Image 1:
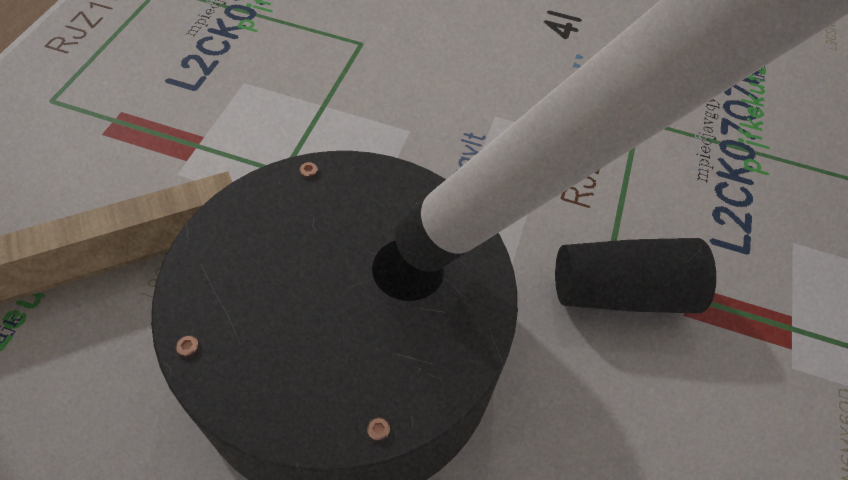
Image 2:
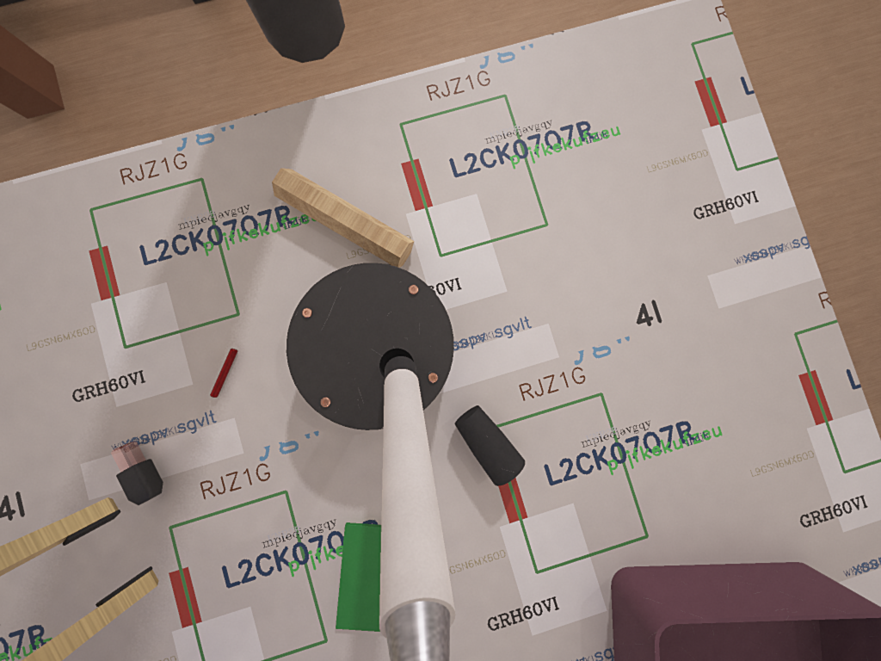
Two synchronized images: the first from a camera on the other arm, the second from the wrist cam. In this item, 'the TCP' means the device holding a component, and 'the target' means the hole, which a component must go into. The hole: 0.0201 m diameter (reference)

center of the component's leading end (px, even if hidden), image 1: (422, 242)
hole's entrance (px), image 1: (408, 268)
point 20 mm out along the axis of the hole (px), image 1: (411, 227)
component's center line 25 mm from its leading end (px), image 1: (474, 204)
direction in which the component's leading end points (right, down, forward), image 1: [-0.49, 0.35, 0.80]
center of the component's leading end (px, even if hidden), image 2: (400, 369)
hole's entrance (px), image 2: (396, 365)
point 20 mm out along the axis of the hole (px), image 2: (392, 367)
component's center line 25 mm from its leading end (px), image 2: (402, 395)
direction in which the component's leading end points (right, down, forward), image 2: [-0.14, -0.39, 0.91]
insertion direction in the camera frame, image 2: [-0.02, 0.06, 1.00]
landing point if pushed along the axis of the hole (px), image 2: (402, 368)
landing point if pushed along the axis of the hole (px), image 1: (420, 263)
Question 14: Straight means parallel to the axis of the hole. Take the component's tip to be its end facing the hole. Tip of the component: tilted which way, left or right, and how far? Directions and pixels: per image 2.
7° to the left
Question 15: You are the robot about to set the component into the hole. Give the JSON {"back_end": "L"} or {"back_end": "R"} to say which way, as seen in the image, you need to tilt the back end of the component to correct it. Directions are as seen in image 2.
{"back_end": "L"}
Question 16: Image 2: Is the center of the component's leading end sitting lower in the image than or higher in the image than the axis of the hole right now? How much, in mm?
2 mm lower
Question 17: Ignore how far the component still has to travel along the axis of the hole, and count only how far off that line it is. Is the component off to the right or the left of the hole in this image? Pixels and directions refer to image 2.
The right
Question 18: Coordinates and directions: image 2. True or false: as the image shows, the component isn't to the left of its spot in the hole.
True
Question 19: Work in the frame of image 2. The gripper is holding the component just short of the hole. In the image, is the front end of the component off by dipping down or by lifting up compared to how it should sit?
up
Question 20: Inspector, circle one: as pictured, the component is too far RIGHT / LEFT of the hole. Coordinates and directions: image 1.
Right
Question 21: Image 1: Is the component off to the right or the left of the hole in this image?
The right
